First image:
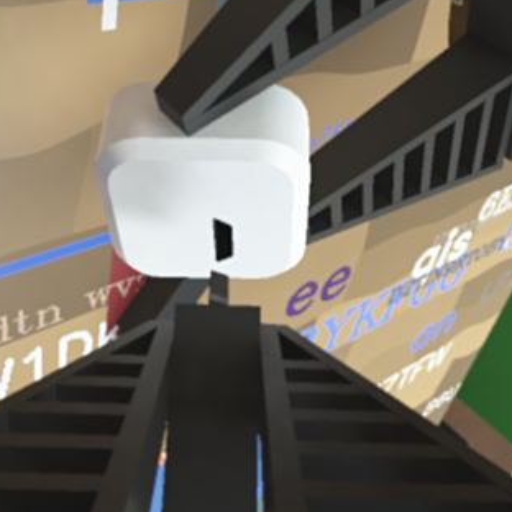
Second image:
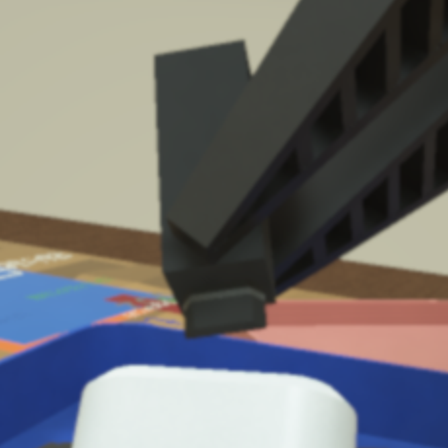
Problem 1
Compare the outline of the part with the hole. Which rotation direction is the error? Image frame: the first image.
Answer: Clockwise

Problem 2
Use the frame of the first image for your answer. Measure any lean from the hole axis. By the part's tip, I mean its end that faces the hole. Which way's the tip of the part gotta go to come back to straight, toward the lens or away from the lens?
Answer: Away

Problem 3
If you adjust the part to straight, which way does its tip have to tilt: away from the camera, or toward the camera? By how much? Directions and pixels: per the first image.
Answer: Away from the camera, 10 degrees

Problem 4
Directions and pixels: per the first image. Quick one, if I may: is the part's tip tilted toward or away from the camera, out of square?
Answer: Toward

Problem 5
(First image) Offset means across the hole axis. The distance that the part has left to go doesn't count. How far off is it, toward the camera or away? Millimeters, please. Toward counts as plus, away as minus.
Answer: +2.7 mm

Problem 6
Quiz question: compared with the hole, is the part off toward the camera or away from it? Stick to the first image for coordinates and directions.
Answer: Toward it
